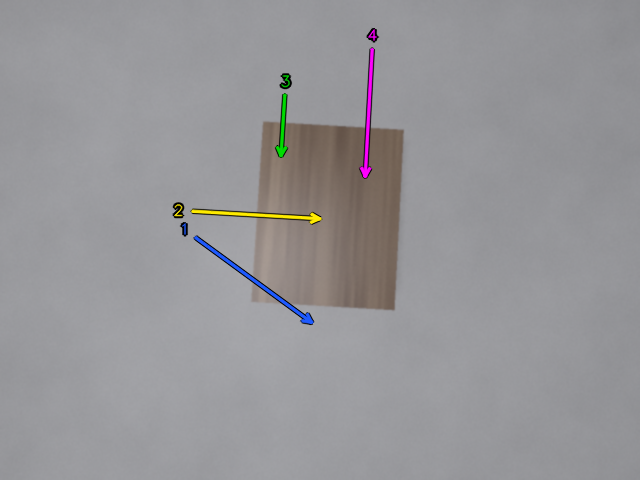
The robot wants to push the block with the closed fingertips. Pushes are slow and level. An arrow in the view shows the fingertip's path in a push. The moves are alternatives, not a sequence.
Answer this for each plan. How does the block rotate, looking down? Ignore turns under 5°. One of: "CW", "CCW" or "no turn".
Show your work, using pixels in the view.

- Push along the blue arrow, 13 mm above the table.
Center of mass: (327, 219)
Path: (195, 237) to (311, 322)
Looking along the push, its line passes 39 mm right of the center of mass.
Pushing on the right turns it counterclockwise.
Answer: CCW

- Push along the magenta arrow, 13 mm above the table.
Center of mass: (327, 219)
Path: (372, 49) to (365, 176)
Looking along the push, its line passes 15 mm left of the center of mass.
Pushing on the left turns it clockwise.
Answer: CW
